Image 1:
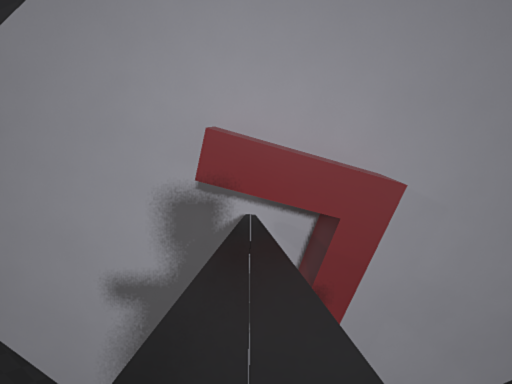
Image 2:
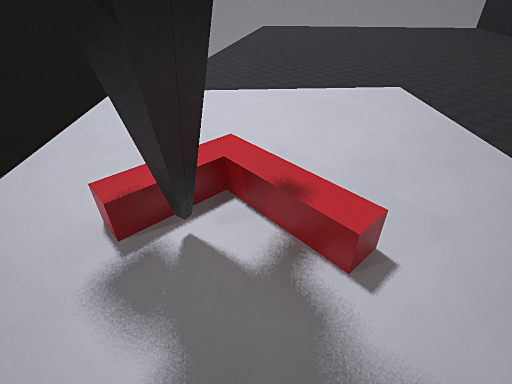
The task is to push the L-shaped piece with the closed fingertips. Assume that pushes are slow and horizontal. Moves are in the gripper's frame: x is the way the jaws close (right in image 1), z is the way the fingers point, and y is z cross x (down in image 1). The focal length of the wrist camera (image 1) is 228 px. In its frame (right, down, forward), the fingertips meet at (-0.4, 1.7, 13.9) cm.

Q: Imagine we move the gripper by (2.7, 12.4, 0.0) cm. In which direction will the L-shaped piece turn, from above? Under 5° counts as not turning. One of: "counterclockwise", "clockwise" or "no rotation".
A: no rotation

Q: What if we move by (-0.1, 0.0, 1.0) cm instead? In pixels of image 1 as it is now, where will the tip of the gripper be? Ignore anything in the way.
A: (248, 213)

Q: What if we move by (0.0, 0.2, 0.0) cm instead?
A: (250, 222)

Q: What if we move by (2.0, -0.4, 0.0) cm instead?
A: (282, 213)
